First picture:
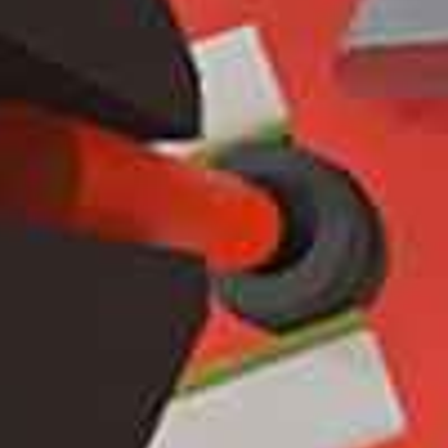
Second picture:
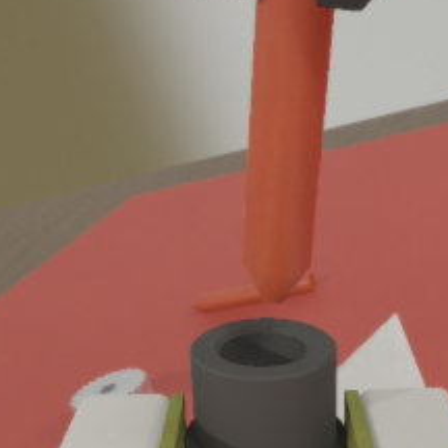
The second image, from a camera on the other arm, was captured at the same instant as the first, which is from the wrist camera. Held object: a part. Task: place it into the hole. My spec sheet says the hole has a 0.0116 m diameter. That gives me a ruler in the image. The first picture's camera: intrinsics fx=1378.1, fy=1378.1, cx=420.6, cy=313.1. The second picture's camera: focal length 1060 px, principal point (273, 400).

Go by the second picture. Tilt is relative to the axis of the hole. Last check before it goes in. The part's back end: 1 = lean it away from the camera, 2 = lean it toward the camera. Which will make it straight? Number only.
1
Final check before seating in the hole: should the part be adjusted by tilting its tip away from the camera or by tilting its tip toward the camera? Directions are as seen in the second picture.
It should be adjusted by tilting its tip 3° toward the camera.
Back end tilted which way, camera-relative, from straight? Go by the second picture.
Toward the camera.
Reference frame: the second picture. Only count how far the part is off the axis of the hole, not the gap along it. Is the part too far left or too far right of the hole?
right
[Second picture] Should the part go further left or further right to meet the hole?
left
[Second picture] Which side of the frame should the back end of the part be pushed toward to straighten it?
Left
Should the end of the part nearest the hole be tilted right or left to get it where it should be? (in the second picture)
right
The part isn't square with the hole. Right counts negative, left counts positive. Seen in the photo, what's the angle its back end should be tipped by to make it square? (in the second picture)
5°
